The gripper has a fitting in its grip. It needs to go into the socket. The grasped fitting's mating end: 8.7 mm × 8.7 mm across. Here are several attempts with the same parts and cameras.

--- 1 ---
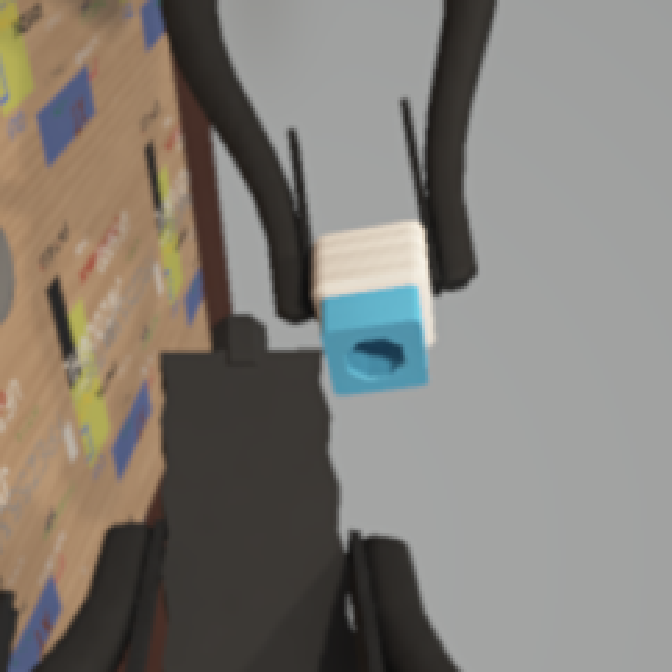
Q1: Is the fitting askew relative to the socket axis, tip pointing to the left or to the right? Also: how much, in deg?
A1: 5° left
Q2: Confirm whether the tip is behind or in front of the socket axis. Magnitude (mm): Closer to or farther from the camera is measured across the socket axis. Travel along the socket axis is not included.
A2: 17 mm in front
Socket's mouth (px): (375, 359)
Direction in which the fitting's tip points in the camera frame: [-0.03, -0.84, 0.54]

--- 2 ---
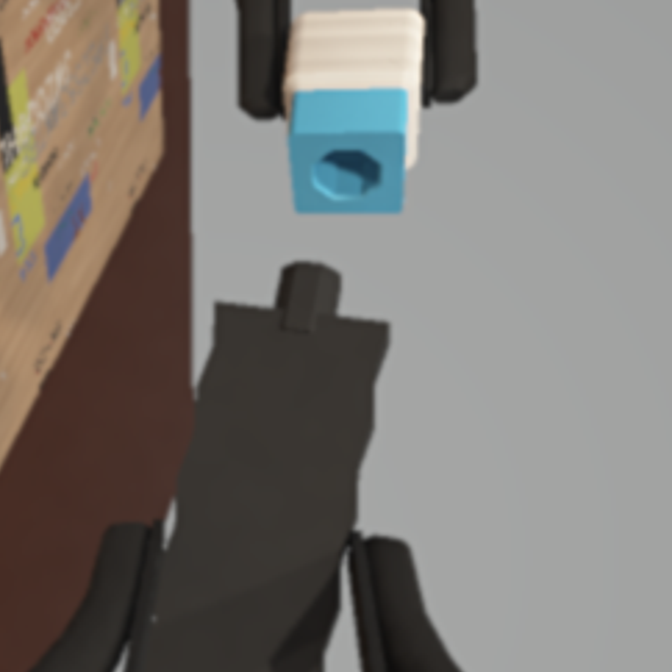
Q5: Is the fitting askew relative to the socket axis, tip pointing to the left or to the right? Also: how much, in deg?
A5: 5° right
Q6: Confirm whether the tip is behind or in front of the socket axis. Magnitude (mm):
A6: 0 mm
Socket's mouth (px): (347, 175)
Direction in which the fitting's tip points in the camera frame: [0.20, -0.97, 0.15]
